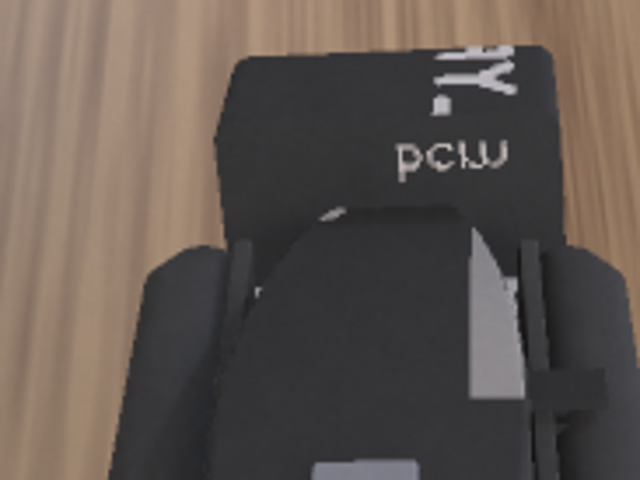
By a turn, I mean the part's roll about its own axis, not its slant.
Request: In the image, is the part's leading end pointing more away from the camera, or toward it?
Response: Away
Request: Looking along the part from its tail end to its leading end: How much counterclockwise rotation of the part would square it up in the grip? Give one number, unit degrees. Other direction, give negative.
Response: -3.8
